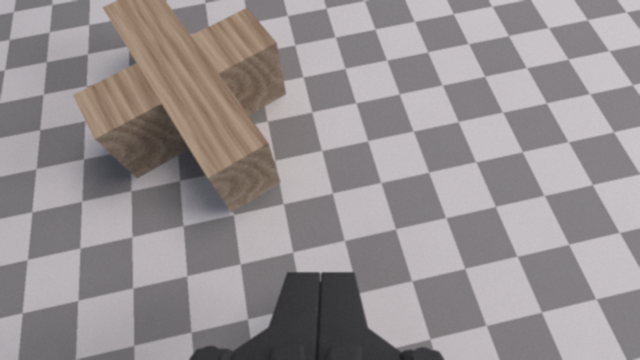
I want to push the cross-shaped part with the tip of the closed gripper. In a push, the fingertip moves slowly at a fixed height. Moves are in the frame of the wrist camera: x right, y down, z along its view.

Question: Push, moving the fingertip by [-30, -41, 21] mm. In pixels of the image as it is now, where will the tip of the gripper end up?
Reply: [223, 138]

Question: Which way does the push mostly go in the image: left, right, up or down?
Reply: up

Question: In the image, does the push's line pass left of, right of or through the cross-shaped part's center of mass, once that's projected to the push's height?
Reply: Through it

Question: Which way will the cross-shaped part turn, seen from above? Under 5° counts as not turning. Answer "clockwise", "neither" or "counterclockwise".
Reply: neither
